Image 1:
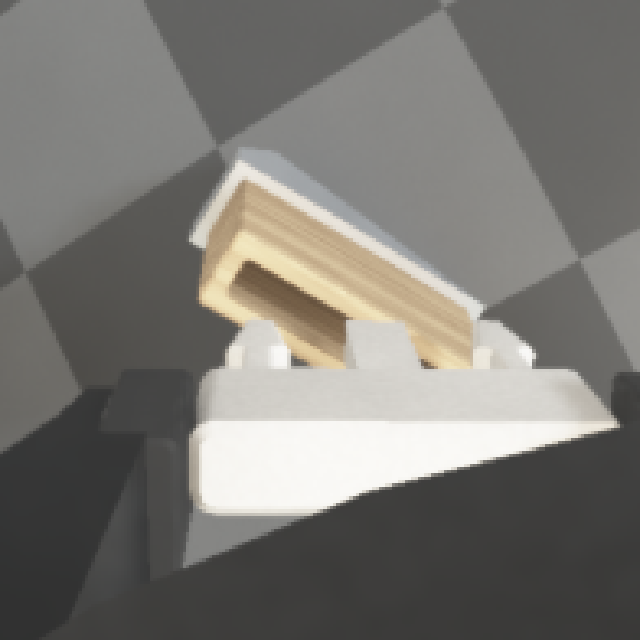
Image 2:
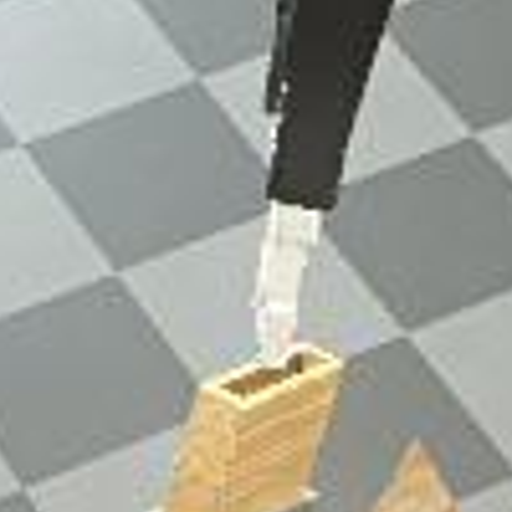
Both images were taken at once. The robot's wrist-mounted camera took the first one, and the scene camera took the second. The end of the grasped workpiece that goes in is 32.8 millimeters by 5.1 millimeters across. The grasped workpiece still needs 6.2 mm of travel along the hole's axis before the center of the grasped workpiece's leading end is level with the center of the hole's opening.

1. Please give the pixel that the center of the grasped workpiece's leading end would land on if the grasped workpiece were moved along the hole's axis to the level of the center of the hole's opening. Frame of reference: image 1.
[369, 322]
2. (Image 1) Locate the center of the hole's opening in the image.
[352, 344]
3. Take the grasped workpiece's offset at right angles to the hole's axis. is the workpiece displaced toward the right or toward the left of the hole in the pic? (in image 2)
toward the left
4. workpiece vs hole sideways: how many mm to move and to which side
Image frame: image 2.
3.0 mm, right
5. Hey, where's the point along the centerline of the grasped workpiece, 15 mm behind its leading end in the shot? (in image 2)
[282, 258]
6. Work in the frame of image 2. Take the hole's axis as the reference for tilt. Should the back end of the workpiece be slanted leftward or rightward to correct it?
It should be slanted rightward.
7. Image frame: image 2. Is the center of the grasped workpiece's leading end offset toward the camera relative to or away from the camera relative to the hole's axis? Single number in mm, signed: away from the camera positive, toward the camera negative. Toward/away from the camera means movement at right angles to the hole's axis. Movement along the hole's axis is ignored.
1.5
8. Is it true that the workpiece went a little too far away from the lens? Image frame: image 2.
Yes
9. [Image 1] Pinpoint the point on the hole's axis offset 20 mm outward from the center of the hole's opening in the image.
[365, 413]
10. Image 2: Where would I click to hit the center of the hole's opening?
[274, 373]
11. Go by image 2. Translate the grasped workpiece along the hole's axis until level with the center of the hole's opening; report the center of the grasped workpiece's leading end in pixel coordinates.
[259, 365]
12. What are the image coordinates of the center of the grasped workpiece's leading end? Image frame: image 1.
[373, 341]
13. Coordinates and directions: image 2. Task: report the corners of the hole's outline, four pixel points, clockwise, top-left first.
[216, 386], [305, 348], [330, 360], [242, 399]
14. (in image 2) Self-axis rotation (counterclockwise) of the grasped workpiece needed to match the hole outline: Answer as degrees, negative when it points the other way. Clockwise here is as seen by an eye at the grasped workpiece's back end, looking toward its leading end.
-31
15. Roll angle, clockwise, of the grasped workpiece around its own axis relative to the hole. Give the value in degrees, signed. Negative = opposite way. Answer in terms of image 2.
-31
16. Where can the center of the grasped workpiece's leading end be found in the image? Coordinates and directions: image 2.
[269, 334]
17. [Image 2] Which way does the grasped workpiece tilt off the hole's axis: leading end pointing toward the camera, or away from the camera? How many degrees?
1° away
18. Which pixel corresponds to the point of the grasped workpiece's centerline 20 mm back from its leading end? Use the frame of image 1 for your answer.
[389, 391]
